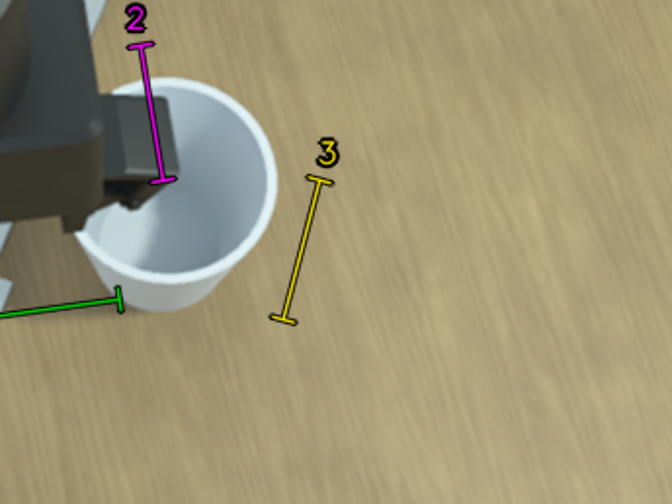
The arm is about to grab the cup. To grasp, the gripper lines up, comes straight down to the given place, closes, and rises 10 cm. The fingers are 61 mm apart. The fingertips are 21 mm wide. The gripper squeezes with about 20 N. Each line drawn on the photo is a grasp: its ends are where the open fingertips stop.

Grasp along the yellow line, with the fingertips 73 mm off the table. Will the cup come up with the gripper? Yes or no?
No
